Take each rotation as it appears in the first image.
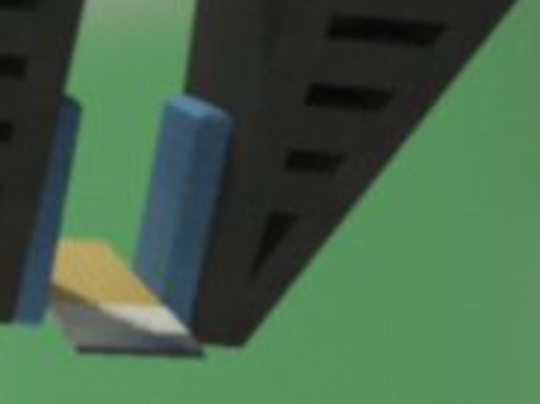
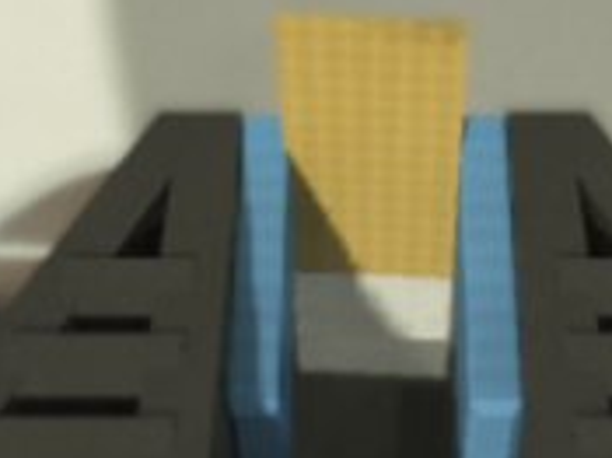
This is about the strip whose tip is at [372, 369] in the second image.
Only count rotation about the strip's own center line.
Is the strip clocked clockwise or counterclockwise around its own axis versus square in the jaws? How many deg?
4 degrees counterclockwise
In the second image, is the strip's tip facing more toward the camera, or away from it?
Away
